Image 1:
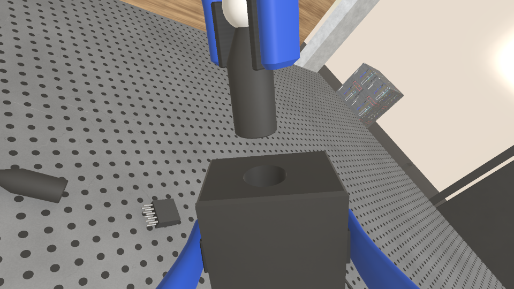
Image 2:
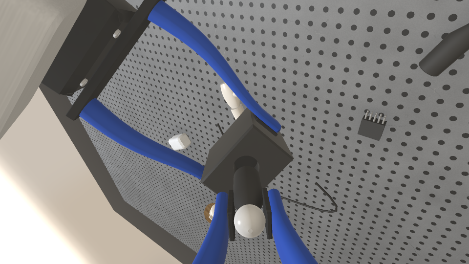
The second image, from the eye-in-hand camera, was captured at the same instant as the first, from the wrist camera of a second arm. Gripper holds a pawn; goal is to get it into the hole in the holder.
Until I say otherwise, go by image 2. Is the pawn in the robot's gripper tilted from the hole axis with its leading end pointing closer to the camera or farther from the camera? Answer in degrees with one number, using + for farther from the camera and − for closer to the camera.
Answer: 0
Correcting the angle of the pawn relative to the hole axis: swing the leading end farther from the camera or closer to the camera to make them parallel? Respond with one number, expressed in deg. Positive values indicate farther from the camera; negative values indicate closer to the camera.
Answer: 0
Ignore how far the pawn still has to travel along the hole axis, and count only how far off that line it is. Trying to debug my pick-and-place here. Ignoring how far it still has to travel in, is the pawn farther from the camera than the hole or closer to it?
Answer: Closer
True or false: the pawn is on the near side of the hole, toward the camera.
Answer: True
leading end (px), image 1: (256, 131)
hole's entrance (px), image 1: (265, 175)
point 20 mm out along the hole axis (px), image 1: (260, 126)
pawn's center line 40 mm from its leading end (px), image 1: (244, 6)
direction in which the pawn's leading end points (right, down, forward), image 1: [0.08, 0.92, 0.39]
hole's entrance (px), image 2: (246, 167)
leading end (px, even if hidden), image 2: (246, 177)
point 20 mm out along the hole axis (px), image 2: (247, 182)
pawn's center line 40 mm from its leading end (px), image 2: (249, 220)
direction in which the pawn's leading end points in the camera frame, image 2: [0.01, -0.29, 0.96]
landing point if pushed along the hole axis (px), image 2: (245, 164)
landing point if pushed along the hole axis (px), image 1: (260, 178)
